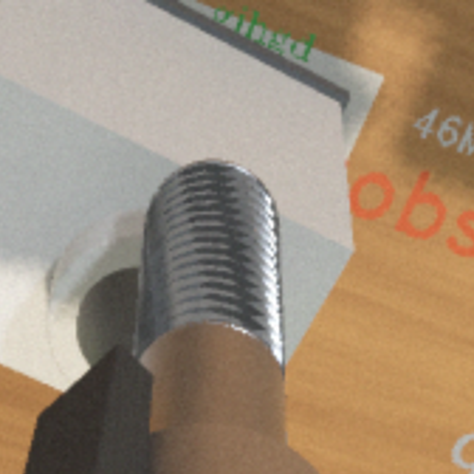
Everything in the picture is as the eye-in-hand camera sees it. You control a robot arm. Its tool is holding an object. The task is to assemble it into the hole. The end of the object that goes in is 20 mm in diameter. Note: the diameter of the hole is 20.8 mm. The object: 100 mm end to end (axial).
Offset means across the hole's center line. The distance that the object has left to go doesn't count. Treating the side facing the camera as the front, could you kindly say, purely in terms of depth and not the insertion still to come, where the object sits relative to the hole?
In front of it
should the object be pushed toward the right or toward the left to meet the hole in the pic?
toward the left
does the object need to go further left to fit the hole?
yes
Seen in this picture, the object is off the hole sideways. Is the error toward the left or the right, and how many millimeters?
Toward the right, 9.1 mm
